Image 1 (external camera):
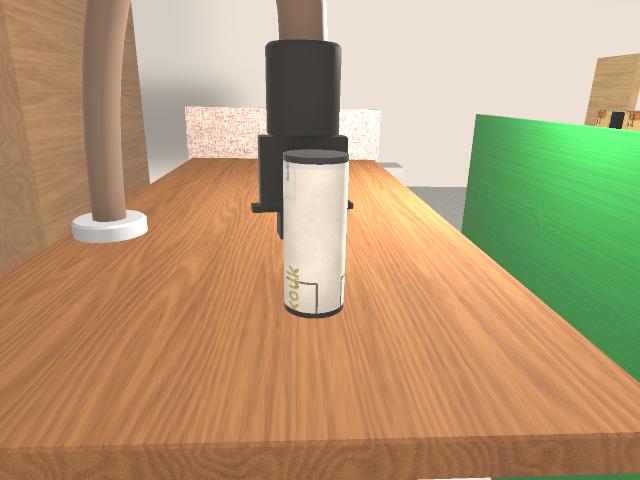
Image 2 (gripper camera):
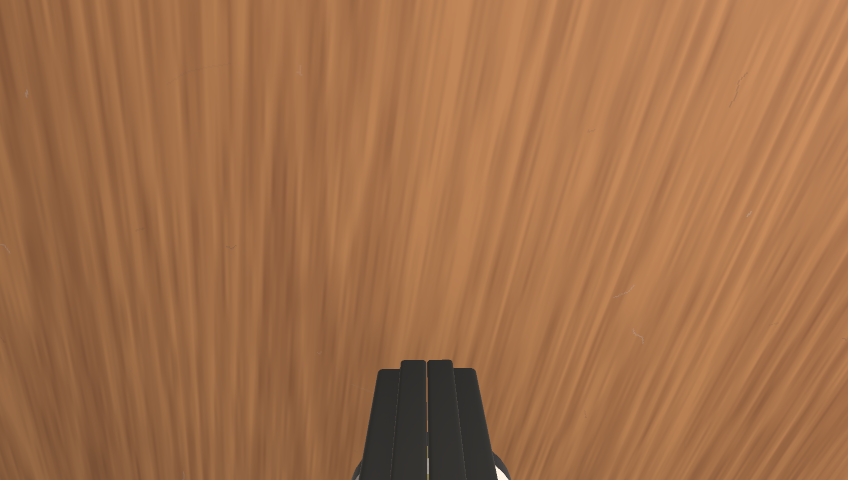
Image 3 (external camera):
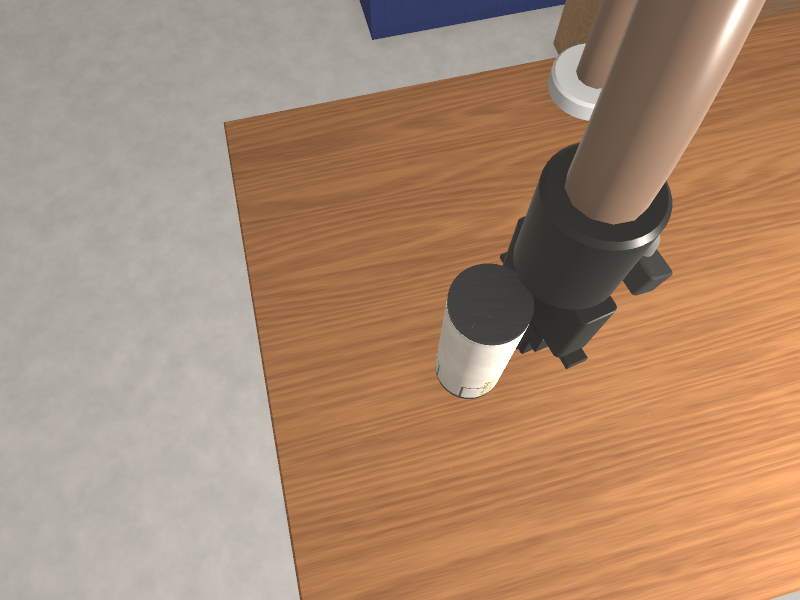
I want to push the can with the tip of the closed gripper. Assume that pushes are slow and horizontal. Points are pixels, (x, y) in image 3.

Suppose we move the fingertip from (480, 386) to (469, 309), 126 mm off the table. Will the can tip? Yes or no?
Yes
